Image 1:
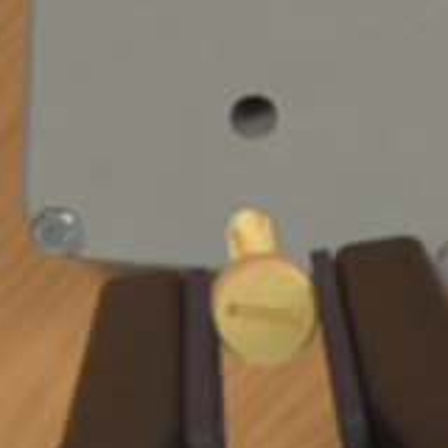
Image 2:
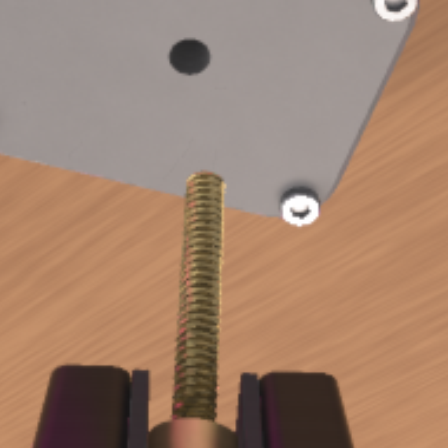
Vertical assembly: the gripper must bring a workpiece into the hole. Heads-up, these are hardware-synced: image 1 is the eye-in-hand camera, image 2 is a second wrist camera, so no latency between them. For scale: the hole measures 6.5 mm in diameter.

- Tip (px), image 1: (249, 231)
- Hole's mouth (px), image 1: (253, 117)
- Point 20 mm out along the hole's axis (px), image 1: (260, 175)
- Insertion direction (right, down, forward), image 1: [0.08, -0.40, 0.91]
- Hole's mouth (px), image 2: (189, 57)
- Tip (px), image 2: (205, 182)
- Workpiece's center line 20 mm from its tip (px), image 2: (198, 320)
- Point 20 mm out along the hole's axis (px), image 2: (189, 131)
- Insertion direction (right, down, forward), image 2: [0.00, -0.55, 0.83]
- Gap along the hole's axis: 33 mm
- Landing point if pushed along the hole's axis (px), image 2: (203, 50)
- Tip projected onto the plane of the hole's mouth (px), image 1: (239, 127)
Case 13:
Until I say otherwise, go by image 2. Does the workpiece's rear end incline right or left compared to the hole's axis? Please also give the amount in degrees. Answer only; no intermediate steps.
3° left
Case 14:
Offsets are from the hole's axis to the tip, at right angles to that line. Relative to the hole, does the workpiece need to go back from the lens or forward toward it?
Back from the lens, 1 mm.
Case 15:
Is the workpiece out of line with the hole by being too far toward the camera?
Yes
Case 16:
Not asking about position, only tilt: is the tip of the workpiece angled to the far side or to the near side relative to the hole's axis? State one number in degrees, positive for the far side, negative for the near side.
-14
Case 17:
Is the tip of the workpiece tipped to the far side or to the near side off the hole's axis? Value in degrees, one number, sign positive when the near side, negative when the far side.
+14
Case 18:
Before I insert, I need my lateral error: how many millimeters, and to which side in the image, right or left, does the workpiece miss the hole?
2 mm, right
